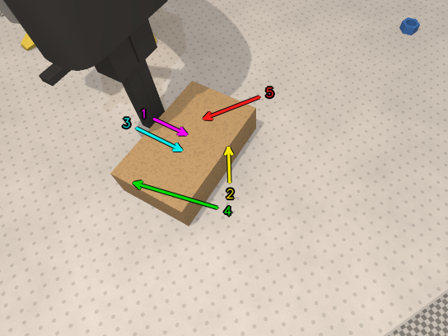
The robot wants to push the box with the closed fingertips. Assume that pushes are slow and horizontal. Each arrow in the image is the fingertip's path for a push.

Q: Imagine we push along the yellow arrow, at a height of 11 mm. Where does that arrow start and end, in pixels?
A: From [229, 182] to [228, 147]

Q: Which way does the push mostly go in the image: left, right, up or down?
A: up

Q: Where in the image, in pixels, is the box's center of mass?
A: [190, 148]

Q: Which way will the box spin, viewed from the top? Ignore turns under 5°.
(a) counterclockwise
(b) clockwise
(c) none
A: a
